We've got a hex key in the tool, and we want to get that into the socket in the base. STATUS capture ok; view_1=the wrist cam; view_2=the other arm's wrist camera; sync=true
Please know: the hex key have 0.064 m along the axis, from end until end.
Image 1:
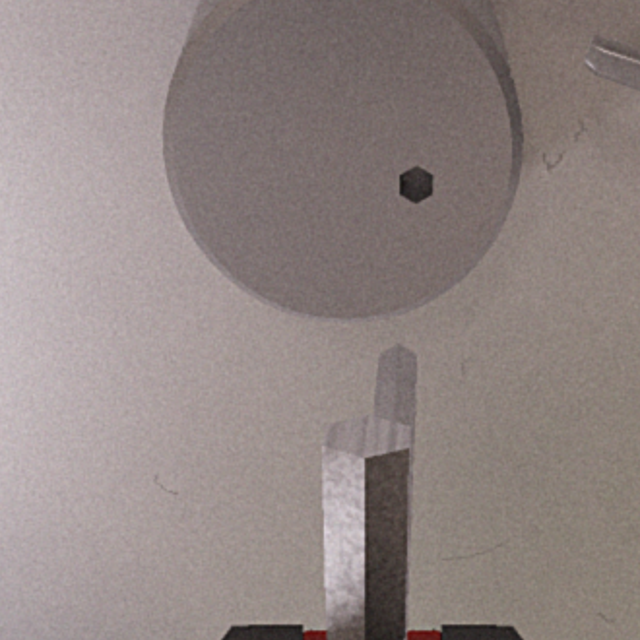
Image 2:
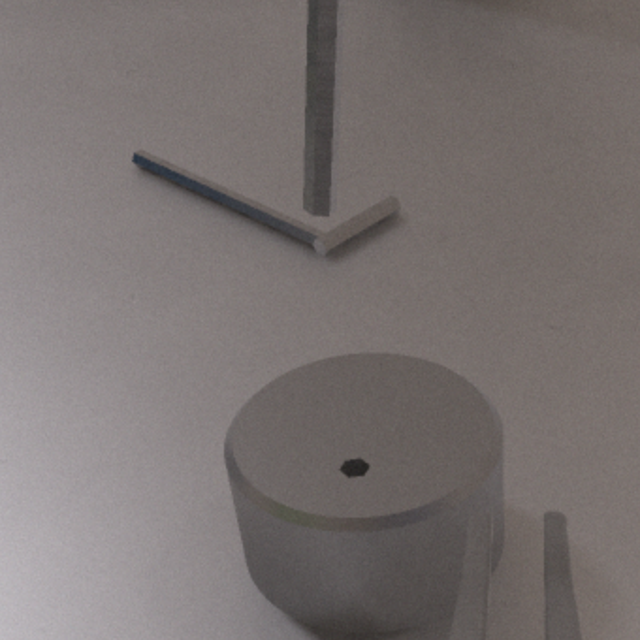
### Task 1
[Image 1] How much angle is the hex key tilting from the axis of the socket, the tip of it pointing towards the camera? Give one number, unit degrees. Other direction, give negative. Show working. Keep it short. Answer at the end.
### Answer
If it were straight, the hex key would be seen about 30° from end-on
It's seen about 22° from end-on
Its tail end leans 30 - 22 = 8° towards the camera, so its tip points away from the camera
Answer: -8
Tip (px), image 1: (398, 363)
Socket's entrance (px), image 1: (416, 184)
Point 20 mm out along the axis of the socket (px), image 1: (421, 260)
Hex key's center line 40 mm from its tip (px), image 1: (382, 589)
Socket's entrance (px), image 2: (354, 467)
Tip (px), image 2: (319, 211)
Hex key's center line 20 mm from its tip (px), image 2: (324, 51)
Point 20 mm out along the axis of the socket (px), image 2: (342, 356)
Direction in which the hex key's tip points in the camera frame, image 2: [-0.14, 0.76, 0.64]
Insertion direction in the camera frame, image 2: [-0.01, 0.71, 0.70]
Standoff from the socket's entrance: 40.5 mm
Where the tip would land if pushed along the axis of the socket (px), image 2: (348, 456)
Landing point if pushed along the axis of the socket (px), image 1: (392, 189)
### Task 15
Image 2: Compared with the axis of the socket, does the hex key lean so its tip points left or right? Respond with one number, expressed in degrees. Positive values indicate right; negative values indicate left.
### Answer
-8
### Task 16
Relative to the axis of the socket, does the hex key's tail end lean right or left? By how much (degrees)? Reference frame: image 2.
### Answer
Right, 8°
